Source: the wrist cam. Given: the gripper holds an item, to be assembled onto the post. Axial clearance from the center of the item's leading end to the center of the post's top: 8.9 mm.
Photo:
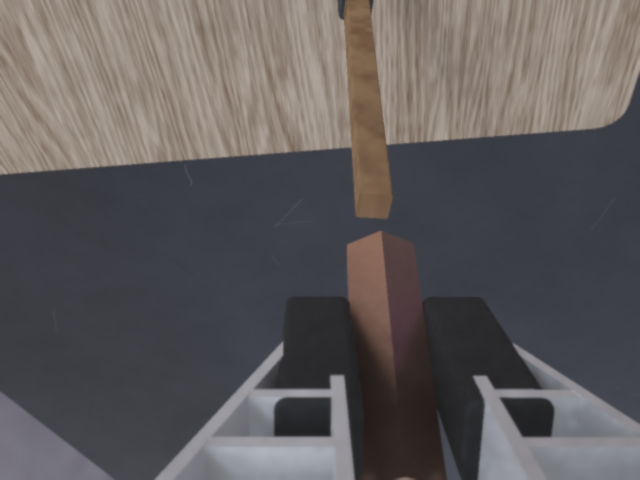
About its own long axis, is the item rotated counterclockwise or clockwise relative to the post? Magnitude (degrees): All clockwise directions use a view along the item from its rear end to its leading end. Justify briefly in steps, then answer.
Across its leading end, its midline runs from (347,256) to (411,254)
Matched to the post, that would run from (347,253) to (411,257)
So it's rolled about 7° counterclockwise
So: Counterclockwise, 7 degrees
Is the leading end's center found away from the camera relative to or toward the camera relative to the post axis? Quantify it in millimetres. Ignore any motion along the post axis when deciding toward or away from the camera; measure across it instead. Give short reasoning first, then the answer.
Leading end at (379,255), post at (373,206)
Gap along the axis ≈ 8.9 mm
Pushed straight on, it lands at (376,221)
Its miss has a component of 15.5 px away from the camera
Scale that way ≈ 3.66 px/mm
Offset = 15.5 / 3.66 = 4.2 mm
So: Away, 4.2 mm
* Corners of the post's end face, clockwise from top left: (359,193), (393,195), (387,218), (355,216)
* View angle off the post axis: 44 degrees
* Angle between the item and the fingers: 30 degrees
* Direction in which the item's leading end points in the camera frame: [0.00, -0.73, 0.68]
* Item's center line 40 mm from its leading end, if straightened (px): (398,462)
